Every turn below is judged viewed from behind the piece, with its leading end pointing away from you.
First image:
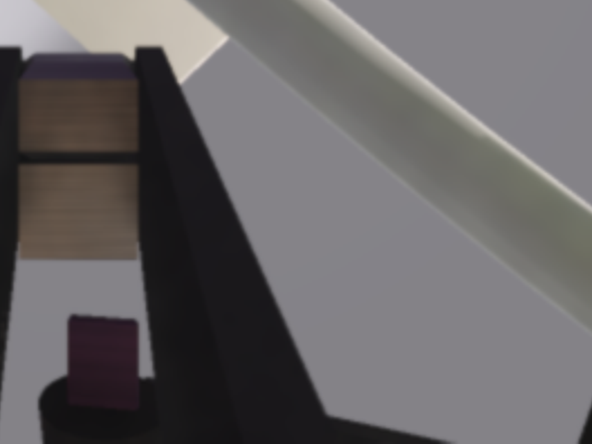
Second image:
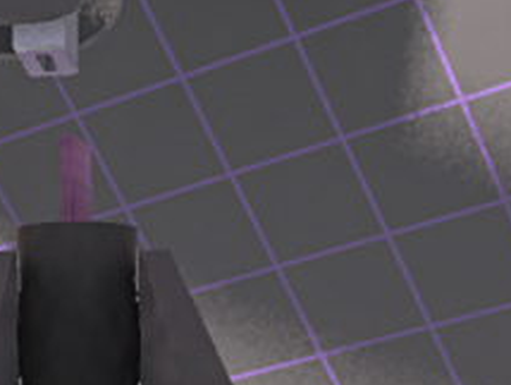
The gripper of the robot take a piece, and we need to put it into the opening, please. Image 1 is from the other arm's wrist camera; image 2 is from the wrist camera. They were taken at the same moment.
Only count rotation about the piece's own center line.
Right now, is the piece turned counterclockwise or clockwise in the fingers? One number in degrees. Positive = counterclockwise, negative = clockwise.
15
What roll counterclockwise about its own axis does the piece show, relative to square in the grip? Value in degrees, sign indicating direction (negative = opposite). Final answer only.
15
